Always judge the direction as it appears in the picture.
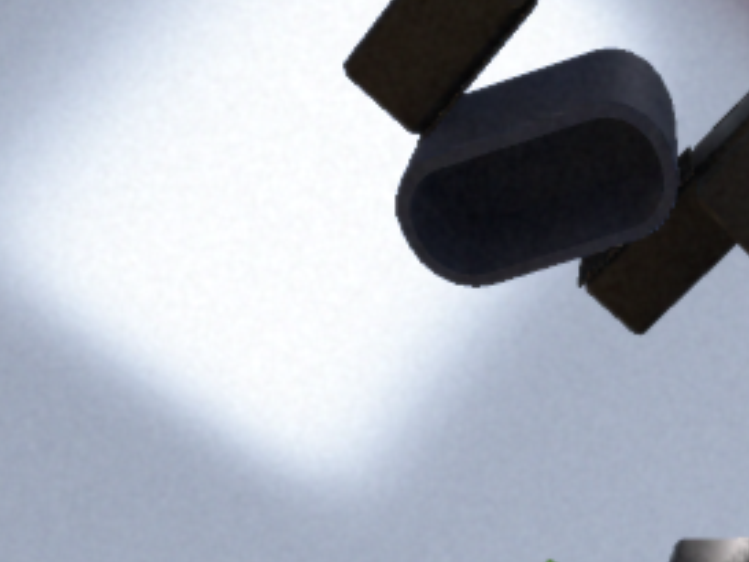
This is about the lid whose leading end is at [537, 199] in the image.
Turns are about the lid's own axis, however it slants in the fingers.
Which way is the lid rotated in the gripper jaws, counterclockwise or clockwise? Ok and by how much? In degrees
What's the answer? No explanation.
26.6 degrees clockwise
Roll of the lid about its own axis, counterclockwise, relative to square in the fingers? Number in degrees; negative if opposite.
-26.6
